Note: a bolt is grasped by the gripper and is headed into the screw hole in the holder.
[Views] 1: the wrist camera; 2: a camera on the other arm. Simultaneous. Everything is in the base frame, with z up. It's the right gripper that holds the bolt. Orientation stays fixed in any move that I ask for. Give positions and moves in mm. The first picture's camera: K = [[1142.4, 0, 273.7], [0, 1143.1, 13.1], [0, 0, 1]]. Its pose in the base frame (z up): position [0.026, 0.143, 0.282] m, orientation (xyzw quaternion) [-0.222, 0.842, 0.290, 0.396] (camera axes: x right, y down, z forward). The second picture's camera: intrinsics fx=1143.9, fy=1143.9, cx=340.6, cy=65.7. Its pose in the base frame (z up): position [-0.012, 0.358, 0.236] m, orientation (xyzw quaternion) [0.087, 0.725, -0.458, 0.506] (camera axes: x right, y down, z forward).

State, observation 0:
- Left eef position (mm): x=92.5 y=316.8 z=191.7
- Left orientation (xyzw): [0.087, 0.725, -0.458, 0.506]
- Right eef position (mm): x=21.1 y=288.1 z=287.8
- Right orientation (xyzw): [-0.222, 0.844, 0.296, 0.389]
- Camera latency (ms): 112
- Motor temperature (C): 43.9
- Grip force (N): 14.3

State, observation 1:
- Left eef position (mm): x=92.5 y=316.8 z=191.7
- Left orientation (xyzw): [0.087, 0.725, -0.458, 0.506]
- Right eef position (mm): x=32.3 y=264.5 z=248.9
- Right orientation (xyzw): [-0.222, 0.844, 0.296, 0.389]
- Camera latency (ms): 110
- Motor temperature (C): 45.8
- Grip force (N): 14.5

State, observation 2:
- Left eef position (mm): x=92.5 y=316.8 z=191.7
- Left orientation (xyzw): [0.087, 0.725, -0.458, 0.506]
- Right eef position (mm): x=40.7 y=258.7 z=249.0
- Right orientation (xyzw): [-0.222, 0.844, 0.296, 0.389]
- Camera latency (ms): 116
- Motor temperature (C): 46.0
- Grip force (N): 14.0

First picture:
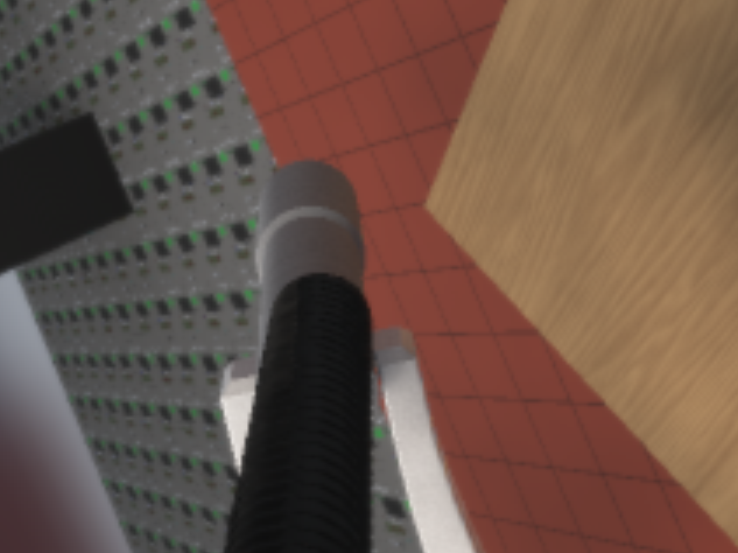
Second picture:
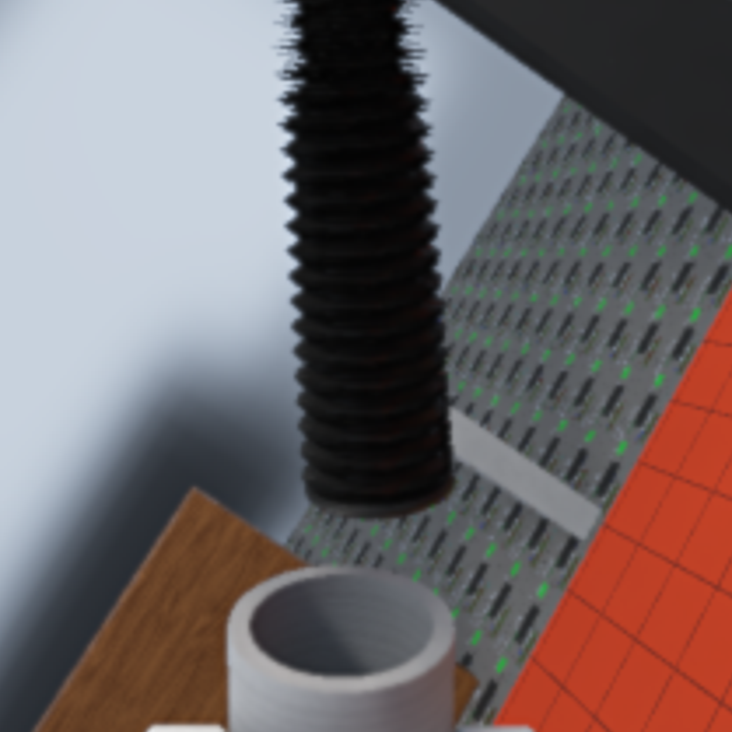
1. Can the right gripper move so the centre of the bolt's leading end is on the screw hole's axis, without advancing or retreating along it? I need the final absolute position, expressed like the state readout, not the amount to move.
x=33.0 y=272.4 z=252.6

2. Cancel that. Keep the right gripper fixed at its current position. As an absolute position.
x=40.7 y=258.7 z=249.0

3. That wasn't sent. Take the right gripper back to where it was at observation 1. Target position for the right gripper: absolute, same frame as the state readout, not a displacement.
x=32.3 y=264.5 z=248.9

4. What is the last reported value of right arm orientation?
[-0.222, 0.844, 0.296, 0.389]
